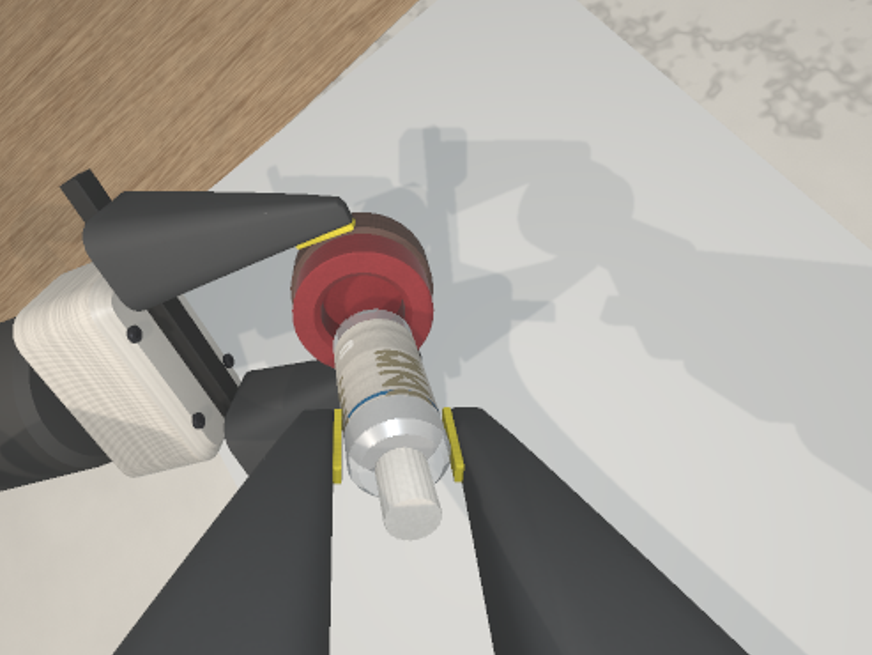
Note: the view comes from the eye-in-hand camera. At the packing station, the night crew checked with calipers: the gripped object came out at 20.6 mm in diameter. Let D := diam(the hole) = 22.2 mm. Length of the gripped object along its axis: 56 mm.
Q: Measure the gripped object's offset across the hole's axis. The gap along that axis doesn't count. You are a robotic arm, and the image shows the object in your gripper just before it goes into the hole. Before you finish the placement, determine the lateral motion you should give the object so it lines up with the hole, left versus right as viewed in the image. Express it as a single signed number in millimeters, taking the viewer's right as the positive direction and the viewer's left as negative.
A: -2.0 mm
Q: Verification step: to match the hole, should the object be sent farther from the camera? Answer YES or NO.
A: NO
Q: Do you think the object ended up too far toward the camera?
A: No
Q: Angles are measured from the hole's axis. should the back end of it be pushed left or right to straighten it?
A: left
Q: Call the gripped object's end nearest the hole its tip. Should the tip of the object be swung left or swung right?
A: It should be swung right.
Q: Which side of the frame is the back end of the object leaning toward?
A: Right
